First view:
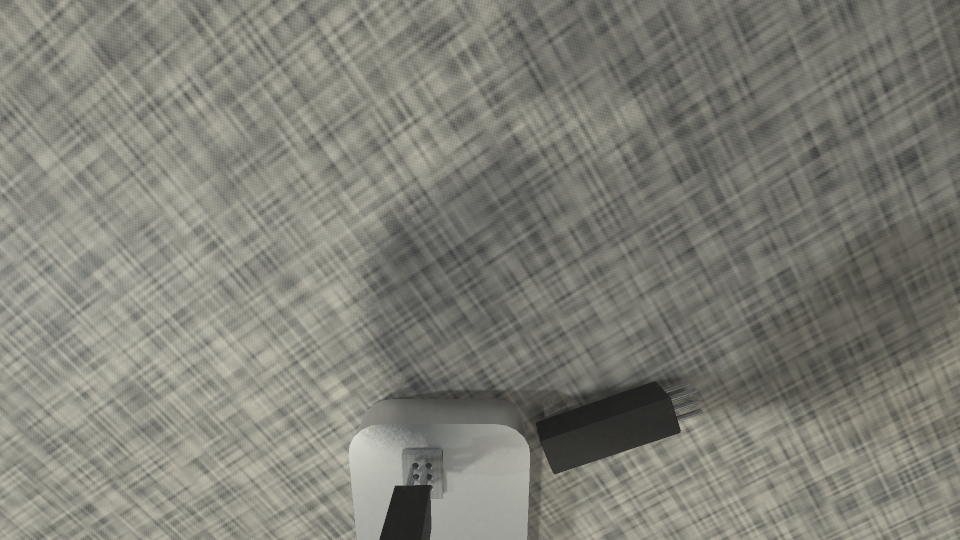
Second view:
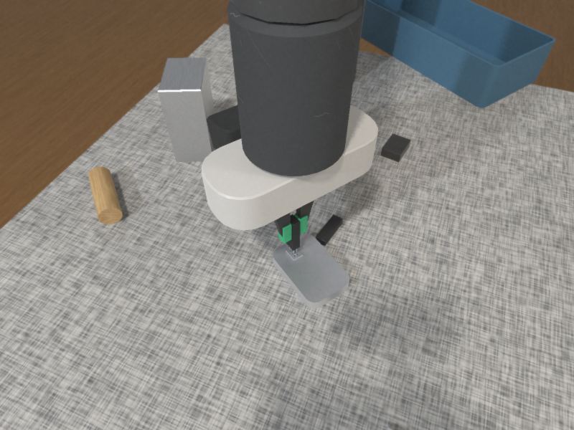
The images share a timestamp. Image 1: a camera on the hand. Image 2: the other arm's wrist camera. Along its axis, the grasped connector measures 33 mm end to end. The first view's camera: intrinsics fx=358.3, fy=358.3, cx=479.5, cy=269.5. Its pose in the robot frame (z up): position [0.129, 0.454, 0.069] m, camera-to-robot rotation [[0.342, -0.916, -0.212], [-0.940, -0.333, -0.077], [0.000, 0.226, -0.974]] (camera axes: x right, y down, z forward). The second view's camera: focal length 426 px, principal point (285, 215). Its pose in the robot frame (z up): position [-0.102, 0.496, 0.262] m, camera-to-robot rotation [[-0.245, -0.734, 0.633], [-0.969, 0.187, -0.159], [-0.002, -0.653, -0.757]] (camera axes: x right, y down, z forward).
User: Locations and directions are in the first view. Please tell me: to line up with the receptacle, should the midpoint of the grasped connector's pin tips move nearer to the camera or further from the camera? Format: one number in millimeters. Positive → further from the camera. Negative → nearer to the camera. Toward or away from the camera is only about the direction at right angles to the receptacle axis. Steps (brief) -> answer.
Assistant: The first view: tip at (418, 481), receptacle at (422, 477)
The second view: tip at (293, 250), receptacle at (294, 252)
Let g be the gap along the axis, d the offset away from the first view's camera, and s the offset to the right in the first view
s ≈ -0.6 mm
In the first view it looks 0.7 mm out along the axis: 0.69 g + 0.72 d = 0.7
In the second view it looks 1.6 mm out along the axis: 0.58 g - 0.74 d + 0.33 s = 1.6
Solving: g = 2.0 mm, d = -0.9 mm
Answer: 0.9
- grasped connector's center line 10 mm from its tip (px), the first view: (409, 528)
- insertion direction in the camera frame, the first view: [0.00, -0.23, 0.97]
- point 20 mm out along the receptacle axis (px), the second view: (294, 235)
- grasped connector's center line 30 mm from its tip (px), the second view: (292, 222)
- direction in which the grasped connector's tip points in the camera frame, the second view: [0.02, 0.68, 0.73]
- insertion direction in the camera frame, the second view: [0.00, 0.65, 0.76]
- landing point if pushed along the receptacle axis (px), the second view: (293, 251)
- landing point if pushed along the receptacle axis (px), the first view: (420, 473)
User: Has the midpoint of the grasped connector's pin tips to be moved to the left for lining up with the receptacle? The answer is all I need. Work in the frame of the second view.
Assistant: no
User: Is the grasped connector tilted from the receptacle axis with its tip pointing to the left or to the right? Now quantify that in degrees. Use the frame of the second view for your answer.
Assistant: right, 1 degree
